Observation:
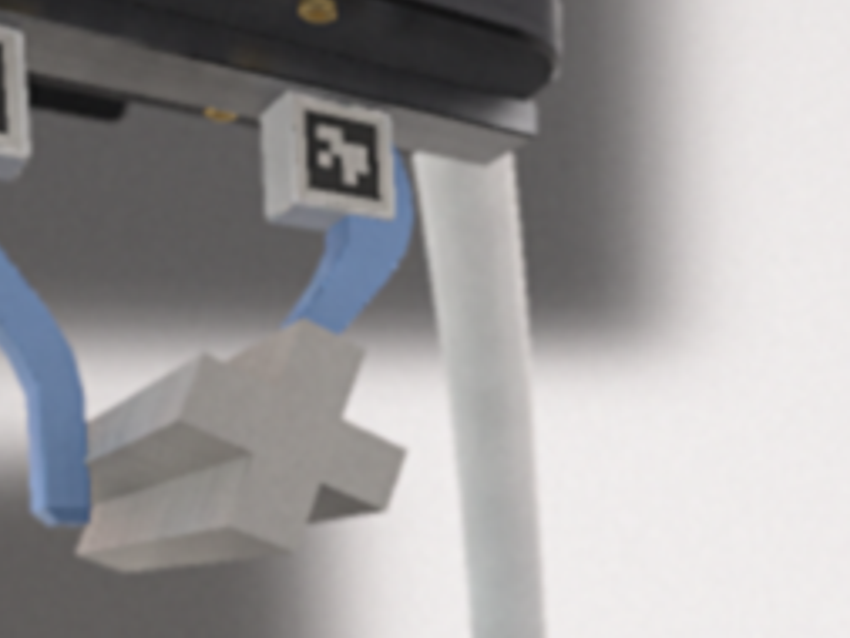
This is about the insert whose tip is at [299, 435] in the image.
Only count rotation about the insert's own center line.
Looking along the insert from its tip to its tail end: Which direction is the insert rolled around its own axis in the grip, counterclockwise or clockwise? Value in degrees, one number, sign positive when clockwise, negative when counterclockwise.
22

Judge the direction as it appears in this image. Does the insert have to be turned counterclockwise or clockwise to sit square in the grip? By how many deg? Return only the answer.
counterclockwise, 22°
